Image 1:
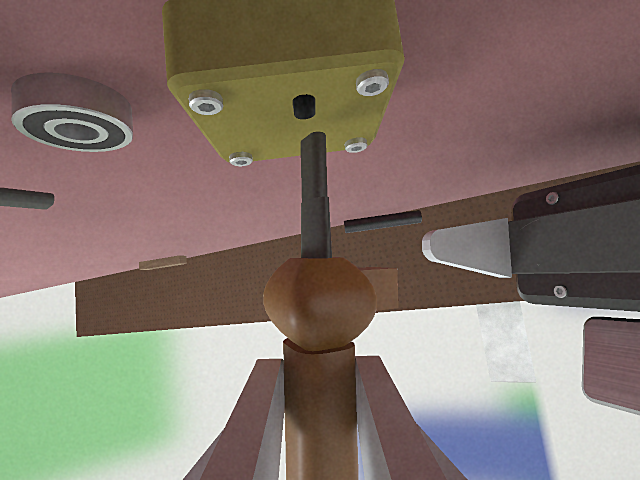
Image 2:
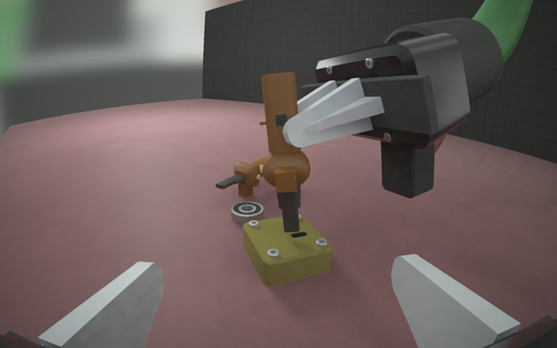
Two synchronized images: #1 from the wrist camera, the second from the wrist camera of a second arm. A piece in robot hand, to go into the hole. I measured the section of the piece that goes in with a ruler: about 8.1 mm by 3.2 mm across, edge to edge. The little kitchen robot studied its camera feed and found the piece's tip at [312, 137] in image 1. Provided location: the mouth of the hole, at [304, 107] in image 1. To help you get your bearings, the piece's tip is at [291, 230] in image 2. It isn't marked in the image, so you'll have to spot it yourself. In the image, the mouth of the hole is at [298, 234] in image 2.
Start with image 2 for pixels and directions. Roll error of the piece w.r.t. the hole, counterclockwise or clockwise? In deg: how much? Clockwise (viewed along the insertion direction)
25.6° clockwise

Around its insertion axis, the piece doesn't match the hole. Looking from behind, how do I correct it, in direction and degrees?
Counter-clockwise by 25.6°

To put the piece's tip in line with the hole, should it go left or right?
Right

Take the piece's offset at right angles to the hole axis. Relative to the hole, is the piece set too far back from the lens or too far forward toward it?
Too far forward toward the lens, 3.2 mm.

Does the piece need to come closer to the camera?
No.

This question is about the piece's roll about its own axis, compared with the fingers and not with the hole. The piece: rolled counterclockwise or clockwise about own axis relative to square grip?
Clockwise

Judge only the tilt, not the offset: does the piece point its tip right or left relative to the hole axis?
Right

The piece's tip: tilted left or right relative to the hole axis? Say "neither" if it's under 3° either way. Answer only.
Right

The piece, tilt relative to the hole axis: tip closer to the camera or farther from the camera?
Closer

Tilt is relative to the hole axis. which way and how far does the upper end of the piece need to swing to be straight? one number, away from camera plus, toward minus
-2.1°
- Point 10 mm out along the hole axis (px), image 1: [310, 156]
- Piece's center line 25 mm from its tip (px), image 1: [315, 258]
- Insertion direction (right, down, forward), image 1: [-0.13, -0.98, 0.13]
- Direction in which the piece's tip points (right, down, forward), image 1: [-0.03, -1.00, 0.03]
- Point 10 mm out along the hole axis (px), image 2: [300, 218]
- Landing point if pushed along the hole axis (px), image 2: [291, 237]
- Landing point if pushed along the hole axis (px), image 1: [310, 119]

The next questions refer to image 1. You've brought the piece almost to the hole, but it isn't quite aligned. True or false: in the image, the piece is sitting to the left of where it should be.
False

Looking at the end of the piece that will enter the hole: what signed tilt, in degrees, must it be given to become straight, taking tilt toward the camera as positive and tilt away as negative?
-6.0°

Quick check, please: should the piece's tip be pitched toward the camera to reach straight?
No
